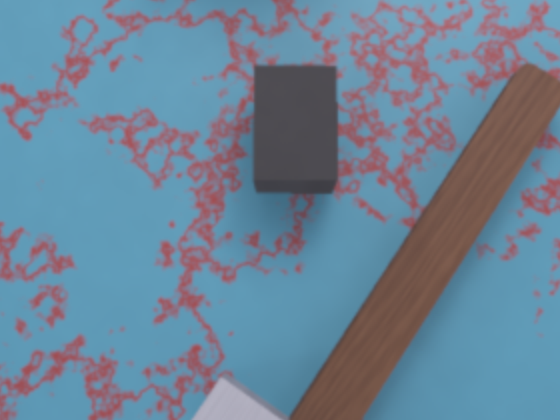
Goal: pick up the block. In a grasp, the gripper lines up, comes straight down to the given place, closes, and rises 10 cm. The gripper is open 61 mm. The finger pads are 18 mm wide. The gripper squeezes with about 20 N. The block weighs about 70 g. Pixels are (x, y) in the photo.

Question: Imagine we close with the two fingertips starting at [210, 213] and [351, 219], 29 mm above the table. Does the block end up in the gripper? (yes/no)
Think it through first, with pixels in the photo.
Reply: Way in: clear.
Between the pads: nothing. They close 4 mm to the side of it.
Answer: no
